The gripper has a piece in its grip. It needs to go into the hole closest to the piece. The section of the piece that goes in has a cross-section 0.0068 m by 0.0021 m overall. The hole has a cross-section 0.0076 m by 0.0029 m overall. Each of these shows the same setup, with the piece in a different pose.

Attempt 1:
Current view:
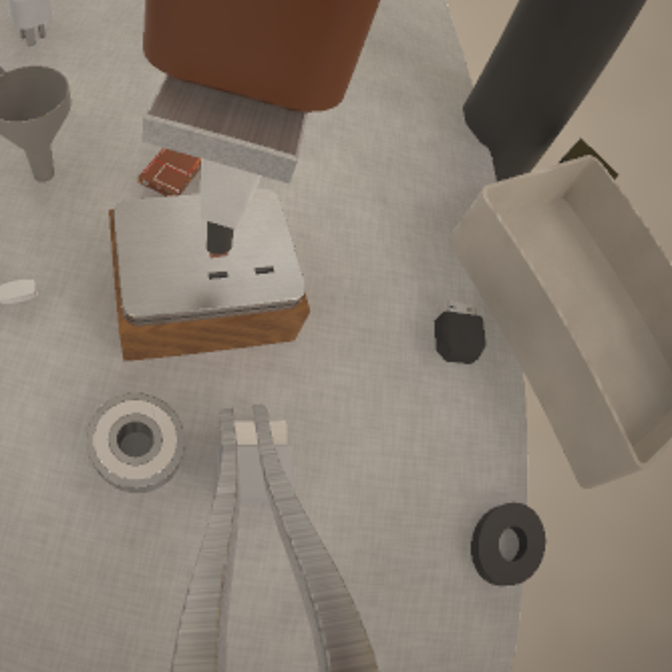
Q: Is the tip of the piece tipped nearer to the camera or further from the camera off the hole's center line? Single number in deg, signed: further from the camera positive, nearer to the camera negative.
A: 1
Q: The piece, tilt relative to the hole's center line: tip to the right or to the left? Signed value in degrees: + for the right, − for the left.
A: 3
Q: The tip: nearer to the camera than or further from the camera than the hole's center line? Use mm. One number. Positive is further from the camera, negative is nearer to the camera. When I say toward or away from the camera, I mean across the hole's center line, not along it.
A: -1.1
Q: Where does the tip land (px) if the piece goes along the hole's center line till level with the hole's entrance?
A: (214, 276)

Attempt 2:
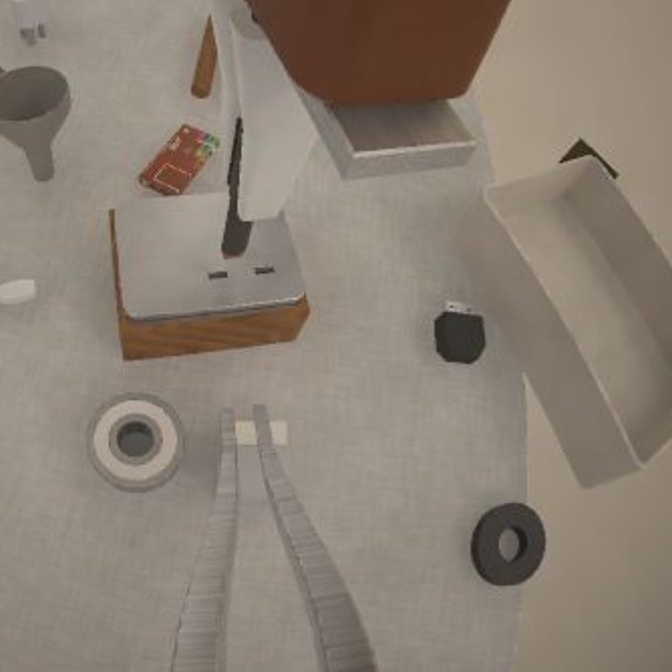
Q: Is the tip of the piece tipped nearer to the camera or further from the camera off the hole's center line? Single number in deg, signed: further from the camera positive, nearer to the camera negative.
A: 0
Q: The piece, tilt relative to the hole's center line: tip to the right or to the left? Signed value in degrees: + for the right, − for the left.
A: 0
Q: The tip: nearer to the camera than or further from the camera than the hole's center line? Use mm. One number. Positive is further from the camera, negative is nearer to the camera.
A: -3.1
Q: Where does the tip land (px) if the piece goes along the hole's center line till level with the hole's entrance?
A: (226, 283)

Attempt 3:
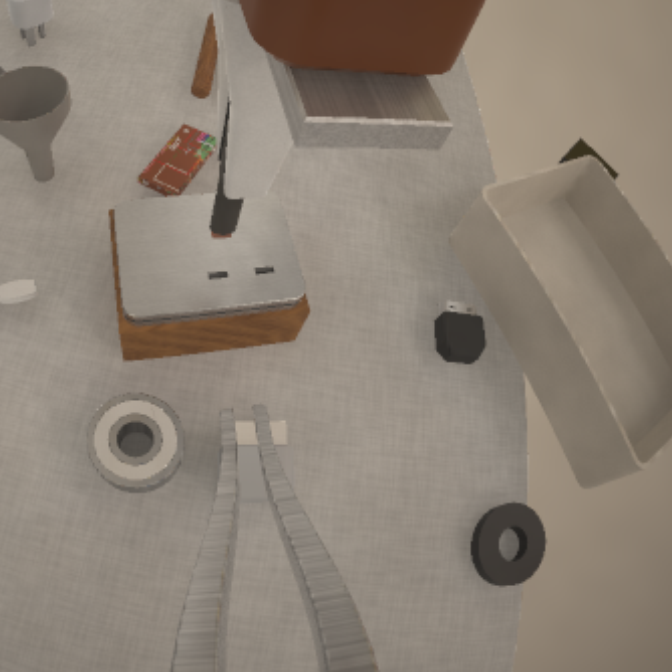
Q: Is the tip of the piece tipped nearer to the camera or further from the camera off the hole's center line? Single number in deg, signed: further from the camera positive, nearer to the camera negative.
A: 1
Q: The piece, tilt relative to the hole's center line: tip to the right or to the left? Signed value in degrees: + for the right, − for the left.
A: -2
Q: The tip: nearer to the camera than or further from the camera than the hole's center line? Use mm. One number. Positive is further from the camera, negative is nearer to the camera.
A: -0.6
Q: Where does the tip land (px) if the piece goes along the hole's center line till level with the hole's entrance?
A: (213, 275)

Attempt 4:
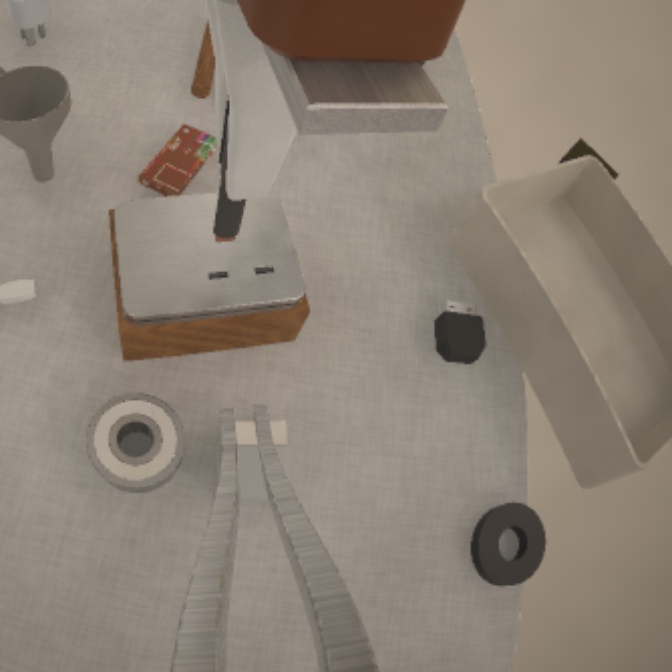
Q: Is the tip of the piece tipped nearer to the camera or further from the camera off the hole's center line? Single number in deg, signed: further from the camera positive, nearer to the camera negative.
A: 0
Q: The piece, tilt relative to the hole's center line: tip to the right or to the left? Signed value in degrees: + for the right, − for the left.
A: 0
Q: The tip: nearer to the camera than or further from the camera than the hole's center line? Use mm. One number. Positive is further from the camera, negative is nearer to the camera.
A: 0.0
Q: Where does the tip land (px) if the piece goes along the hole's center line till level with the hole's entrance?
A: (218, 274)

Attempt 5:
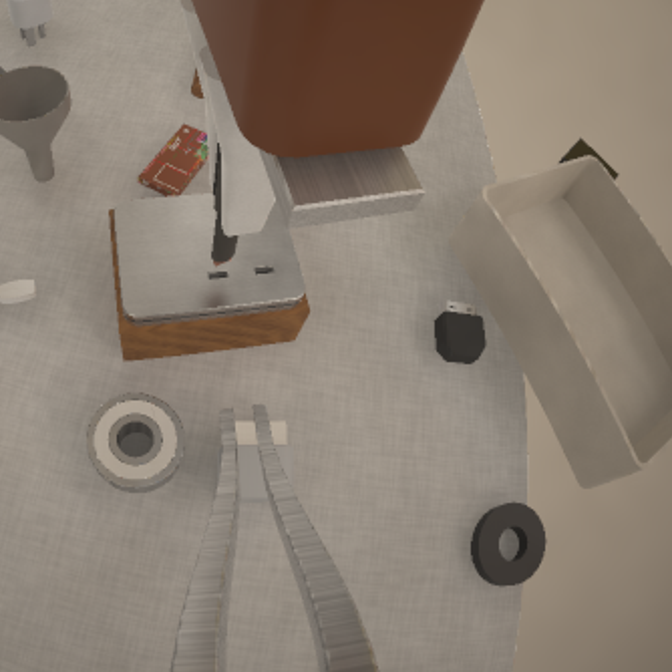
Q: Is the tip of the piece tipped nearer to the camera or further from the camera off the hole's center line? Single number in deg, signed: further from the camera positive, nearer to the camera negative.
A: 3
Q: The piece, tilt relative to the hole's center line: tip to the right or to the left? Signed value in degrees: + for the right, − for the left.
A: 1
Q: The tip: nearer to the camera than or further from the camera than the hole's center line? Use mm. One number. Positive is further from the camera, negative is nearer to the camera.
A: -1.5
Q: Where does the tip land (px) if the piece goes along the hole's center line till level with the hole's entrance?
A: (218, 278)

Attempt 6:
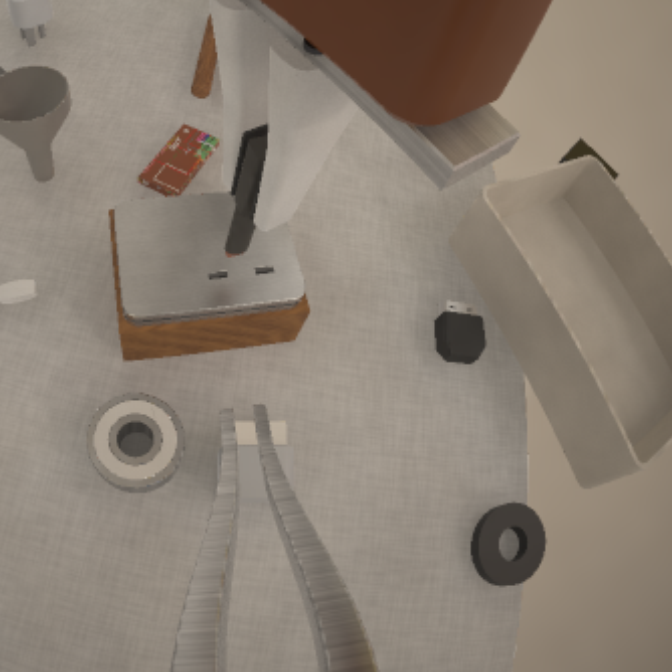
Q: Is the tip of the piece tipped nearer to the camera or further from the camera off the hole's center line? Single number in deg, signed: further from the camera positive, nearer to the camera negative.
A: 4
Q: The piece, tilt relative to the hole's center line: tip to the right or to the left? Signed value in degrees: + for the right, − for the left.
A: -2
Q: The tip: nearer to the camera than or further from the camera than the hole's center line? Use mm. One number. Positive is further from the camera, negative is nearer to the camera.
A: 1.9
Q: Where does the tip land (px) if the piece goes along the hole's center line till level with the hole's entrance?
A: (230, 273)

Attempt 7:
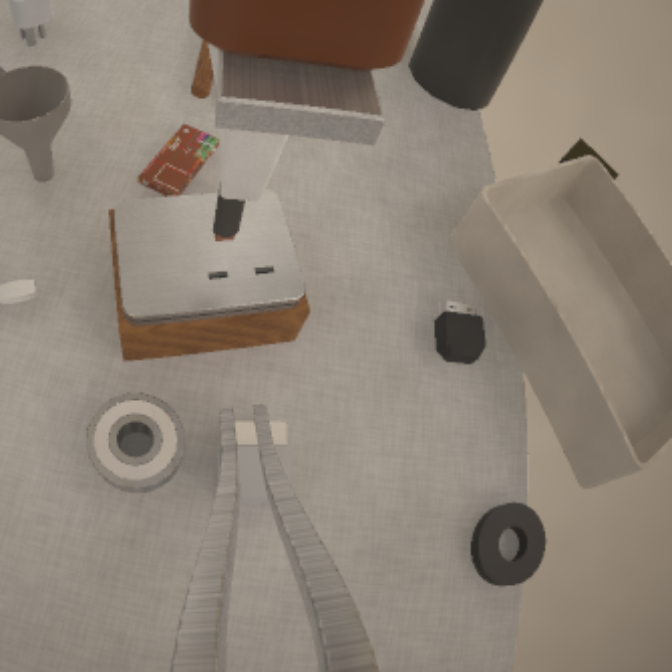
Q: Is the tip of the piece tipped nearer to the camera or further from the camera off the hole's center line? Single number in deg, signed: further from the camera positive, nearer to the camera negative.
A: 0
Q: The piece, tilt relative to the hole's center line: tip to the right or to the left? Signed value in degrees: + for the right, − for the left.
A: 0
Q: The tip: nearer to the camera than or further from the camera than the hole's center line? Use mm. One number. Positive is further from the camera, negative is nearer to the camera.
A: 0.0
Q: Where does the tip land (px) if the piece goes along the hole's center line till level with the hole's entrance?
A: (217, 274)
